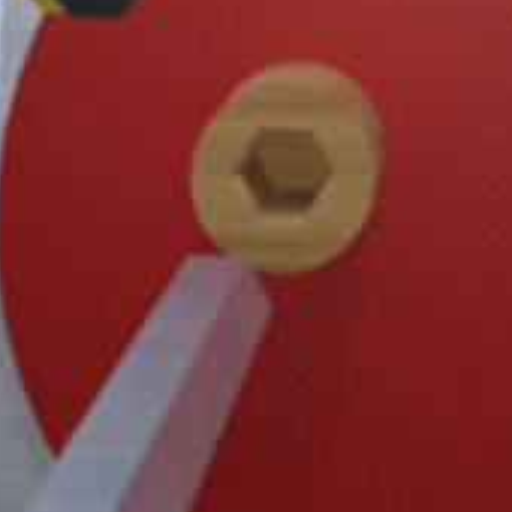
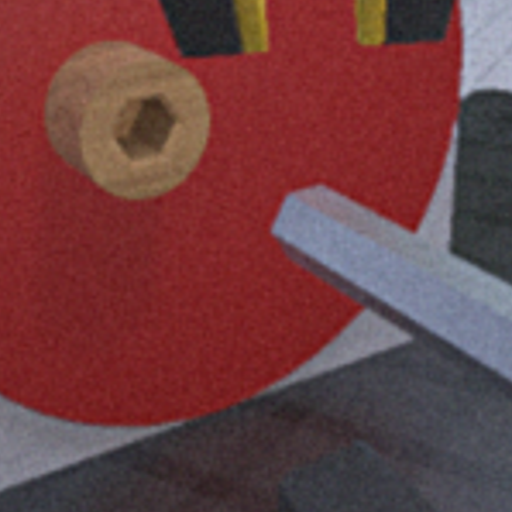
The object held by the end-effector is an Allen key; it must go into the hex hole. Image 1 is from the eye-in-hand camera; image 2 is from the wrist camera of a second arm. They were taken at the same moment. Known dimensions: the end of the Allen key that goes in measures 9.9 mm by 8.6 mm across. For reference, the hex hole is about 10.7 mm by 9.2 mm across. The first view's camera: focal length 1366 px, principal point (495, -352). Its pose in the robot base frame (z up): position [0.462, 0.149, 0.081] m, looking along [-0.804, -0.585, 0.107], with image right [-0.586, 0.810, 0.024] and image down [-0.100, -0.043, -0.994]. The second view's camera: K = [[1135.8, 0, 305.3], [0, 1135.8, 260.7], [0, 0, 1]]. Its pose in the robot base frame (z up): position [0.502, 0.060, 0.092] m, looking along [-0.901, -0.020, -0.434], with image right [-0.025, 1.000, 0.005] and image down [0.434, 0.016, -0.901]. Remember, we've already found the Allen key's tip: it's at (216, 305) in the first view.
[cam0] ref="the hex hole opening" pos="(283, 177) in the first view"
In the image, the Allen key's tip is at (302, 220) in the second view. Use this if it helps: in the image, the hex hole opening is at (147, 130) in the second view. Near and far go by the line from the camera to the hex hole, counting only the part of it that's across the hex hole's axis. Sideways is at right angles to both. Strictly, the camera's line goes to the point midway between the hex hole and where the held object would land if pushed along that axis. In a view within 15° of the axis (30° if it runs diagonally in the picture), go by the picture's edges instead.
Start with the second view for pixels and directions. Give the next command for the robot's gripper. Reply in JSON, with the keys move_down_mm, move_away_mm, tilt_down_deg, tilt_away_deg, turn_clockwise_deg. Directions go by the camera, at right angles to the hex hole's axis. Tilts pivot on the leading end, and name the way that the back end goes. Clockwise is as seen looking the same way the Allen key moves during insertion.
{"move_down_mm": 0.1, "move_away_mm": 0.1, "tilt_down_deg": 0, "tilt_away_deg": 0, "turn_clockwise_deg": 0}
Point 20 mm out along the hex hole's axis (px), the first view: (255, 231)
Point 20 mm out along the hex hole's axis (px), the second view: (215, 170)
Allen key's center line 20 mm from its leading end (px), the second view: (405, 280)
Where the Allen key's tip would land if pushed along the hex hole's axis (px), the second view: (147, 130)
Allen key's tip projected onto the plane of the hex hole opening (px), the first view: (283, 176)
